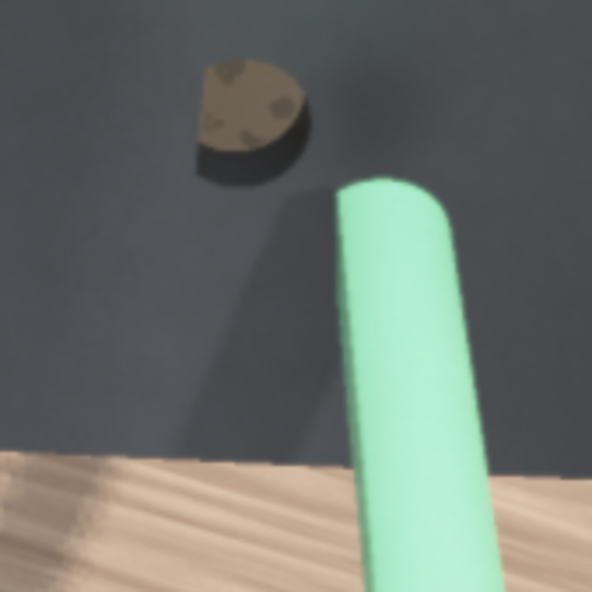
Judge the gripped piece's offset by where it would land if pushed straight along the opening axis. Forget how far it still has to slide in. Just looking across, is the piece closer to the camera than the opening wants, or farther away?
farther away
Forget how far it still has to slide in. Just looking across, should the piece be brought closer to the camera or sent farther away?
closer
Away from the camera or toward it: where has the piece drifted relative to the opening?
Away from it
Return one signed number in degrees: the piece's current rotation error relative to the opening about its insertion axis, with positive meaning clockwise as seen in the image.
-6
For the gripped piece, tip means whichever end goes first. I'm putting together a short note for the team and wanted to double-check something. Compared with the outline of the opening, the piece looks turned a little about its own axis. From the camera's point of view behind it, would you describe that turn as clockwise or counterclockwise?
Counterclockwise
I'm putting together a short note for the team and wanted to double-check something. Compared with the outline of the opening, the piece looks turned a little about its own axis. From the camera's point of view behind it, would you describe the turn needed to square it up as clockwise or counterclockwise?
Clockwise
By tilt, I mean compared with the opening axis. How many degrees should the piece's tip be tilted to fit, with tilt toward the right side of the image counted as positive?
-4°
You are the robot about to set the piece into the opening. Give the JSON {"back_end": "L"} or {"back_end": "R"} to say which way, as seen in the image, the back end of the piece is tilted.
{"back_end": "L"}
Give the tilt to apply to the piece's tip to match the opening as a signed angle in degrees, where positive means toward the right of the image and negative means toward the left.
-4°
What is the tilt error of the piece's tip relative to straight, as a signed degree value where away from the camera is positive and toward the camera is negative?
-9°
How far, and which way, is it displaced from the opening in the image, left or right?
6 mm right
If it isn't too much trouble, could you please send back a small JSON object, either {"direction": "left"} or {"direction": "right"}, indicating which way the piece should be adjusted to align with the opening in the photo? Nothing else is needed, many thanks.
{"direction": "left"}
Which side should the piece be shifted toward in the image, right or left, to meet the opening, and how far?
Left, 6 mm
